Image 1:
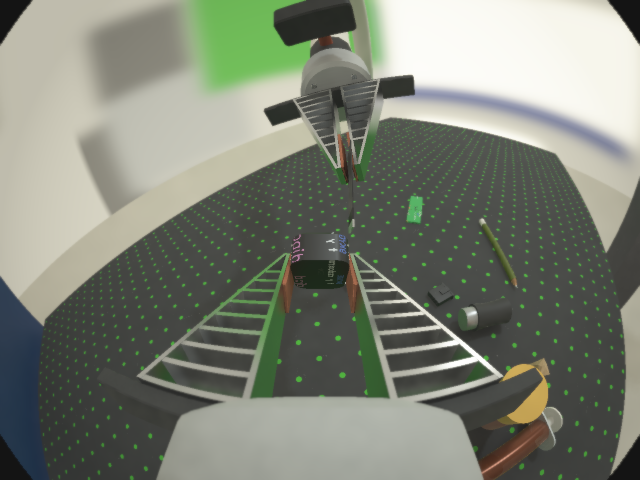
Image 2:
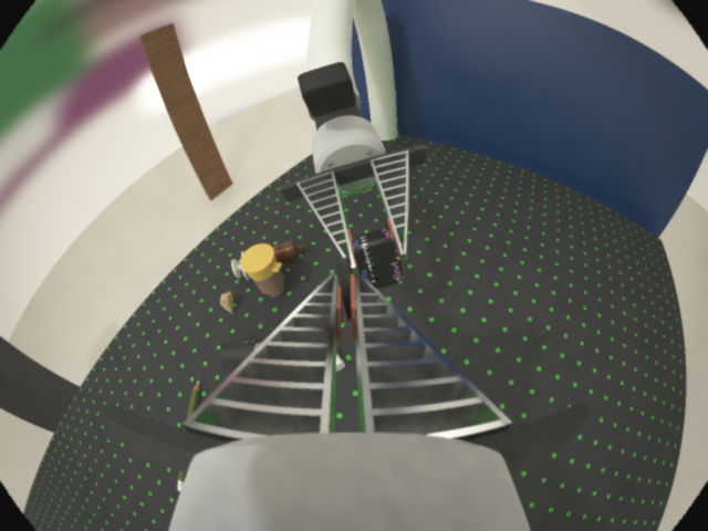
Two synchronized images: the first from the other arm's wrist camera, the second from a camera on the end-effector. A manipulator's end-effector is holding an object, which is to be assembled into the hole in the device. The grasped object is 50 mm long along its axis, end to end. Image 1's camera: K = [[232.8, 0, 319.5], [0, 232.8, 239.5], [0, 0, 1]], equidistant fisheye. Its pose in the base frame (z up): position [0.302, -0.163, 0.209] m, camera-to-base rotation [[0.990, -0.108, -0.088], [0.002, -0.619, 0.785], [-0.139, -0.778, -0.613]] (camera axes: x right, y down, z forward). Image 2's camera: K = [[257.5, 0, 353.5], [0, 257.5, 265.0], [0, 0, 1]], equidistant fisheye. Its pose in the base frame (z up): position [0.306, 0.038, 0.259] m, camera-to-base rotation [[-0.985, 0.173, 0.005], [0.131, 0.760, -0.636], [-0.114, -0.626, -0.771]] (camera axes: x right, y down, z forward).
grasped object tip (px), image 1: [351, 230]
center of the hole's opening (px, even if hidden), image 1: [327, 248]
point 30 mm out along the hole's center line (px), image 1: [327, 206]
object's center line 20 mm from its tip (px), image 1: [350, 196]
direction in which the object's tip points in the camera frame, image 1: [-0.01, 0.99, -0.10]
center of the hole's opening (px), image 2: [373, 267]
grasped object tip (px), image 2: [352, 276]
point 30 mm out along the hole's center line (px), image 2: [378, 295]
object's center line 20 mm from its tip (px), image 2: [349, 281]
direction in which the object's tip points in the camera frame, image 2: [0.09, -0.10, 0.99]
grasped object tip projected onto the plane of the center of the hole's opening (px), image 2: [352, 268]
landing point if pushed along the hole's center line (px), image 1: [352, 245]

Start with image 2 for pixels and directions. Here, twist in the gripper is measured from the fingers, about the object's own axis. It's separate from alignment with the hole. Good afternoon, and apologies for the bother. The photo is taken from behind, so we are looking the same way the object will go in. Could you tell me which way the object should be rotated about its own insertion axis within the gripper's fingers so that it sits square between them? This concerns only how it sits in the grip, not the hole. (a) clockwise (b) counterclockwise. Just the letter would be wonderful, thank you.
a

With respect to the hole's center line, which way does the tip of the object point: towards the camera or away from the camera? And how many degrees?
26° away

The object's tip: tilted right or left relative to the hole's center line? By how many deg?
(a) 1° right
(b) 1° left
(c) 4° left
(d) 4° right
d

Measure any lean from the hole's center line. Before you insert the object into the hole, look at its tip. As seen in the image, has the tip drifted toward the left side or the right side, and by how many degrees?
The right side, 4 degrees
